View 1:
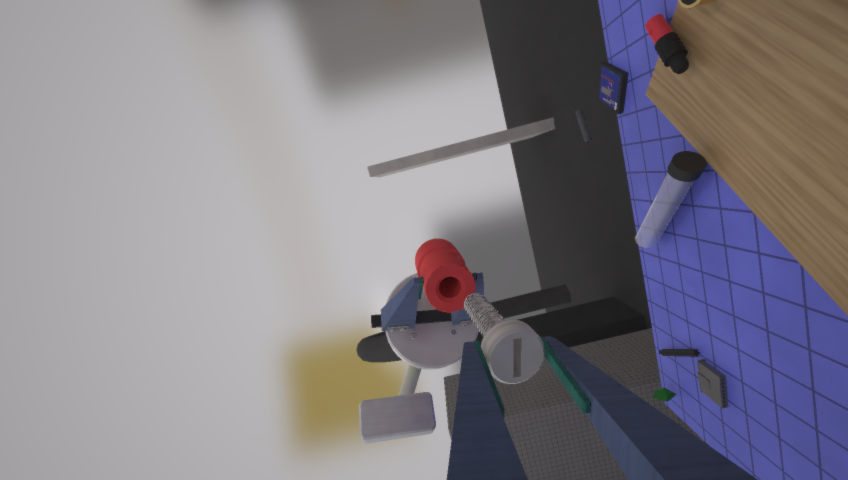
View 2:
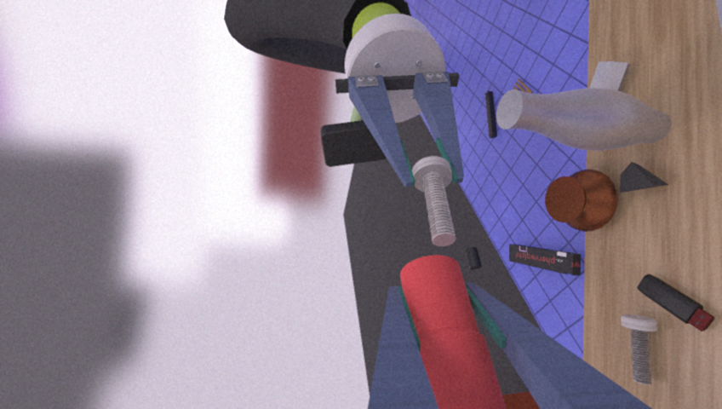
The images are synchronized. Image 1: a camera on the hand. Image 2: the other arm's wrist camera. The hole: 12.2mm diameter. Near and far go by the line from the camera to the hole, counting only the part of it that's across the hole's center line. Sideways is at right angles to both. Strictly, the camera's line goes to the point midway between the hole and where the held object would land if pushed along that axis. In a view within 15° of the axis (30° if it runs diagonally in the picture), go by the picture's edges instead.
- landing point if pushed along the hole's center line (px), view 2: x=451, y=266
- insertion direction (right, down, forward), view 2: [0.05, 0.74, -0.67]
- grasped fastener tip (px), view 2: x=444, y=240
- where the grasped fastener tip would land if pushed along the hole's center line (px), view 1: x=468, y=292
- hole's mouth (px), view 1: x=450, y=288
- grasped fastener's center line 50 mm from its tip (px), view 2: x=431, y=172
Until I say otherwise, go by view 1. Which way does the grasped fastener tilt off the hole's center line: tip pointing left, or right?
left
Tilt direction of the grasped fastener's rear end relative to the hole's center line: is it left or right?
right
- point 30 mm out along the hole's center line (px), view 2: x=418, y=221
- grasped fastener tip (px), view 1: x=474, y=303
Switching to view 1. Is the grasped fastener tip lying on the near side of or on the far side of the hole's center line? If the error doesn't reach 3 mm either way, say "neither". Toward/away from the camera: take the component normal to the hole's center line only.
far side
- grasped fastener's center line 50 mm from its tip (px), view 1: x=514, y=354
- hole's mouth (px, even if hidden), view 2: x=429, y=271
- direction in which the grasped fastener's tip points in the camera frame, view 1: [-0.16, -0.22, 0.96]
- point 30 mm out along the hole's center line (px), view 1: x=461, y=311
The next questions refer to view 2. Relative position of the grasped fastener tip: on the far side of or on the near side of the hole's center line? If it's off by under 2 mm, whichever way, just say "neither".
neither
